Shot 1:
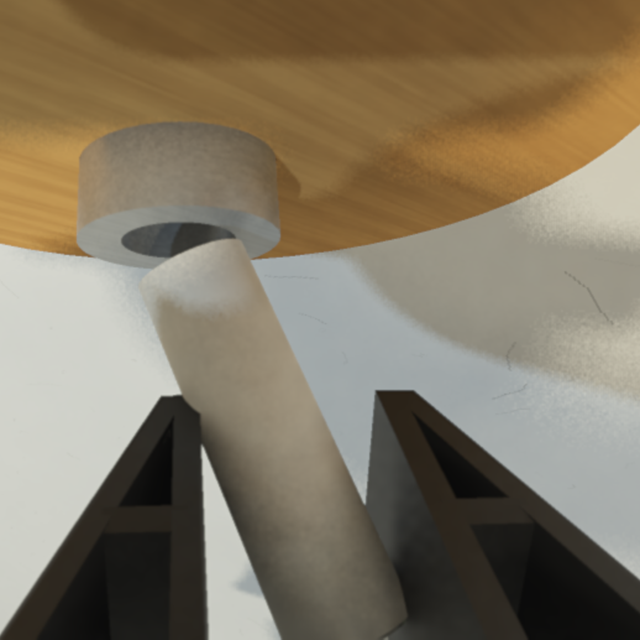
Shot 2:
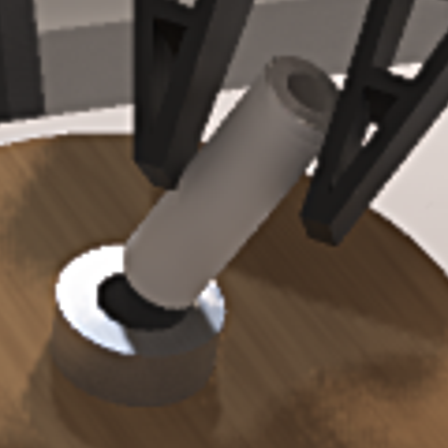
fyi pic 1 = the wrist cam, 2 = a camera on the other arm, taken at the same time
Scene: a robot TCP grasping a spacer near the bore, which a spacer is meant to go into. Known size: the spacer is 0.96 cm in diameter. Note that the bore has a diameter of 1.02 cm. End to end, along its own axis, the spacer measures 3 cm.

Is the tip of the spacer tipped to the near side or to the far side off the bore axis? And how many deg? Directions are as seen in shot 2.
Far side, 5.6 degrees
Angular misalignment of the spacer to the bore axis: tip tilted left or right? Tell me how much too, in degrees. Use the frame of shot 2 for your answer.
Left, 21.2 degrees
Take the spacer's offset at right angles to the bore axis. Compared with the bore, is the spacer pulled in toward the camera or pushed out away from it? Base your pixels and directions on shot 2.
Pushed out
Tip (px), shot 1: (190,265)
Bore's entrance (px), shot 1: (178,241)
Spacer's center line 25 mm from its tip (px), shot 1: (322,568)
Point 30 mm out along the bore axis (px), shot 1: (183,629)
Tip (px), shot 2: (160,272)
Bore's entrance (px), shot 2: (141,299)
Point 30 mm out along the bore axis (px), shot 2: (184,66)
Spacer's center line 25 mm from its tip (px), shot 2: (282,123)
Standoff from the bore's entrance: 2.8 mm
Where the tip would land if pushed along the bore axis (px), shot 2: (157,292)
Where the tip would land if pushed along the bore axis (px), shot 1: (190,234)
